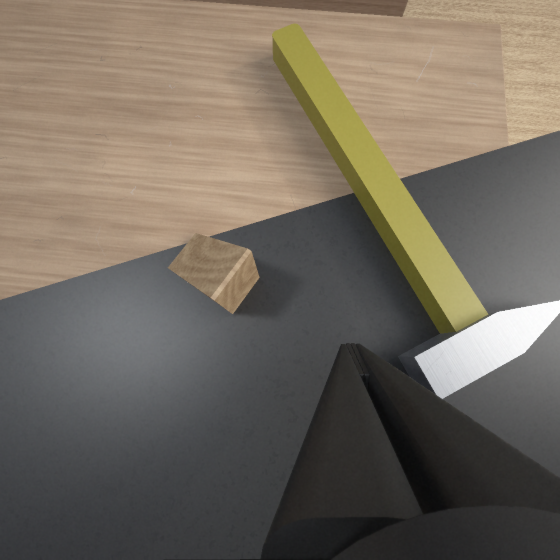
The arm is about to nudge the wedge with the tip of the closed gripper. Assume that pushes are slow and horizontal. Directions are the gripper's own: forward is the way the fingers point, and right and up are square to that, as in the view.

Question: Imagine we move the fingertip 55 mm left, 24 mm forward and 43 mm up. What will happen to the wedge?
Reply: It slides, and turns counterclockwise by about 25° (seen from above).

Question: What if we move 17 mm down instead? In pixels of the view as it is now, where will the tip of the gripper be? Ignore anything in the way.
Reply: (347, 393)

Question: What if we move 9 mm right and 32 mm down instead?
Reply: (366, 422)

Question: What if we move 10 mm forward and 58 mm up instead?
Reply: (351, 218)
